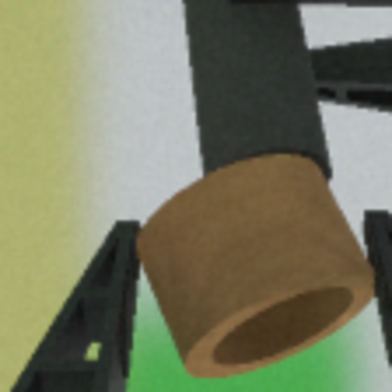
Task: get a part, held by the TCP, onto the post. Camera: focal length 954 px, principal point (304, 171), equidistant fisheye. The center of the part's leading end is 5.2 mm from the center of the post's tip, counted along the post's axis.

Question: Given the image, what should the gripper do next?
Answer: Swing the part's tail end 16° left, pivoting on its leading end. Move the part 7.3 mm right. Then guide it straight on.

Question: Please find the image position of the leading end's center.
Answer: (229, 215)

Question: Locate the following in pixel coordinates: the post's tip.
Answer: (268, 182)

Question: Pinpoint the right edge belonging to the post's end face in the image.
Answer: (332, 173)

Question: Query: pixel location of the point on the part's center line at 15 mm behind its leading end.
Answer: (266, 292)

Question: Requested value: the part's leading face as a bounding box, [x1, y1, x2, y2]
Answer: [135, 153, 321, 269]

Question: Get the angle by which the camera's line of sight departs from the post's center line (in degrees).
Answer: 61

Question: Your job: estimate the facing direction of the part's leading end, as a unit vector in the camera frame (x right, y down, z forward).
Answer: [-0.42, -0.80, 0.43]

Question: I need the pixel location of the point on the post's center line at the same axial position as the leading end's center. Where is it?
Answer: (273, 209)

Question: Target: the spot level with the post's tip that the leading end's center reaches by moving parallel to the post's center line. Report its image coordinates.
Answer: (226, 187)
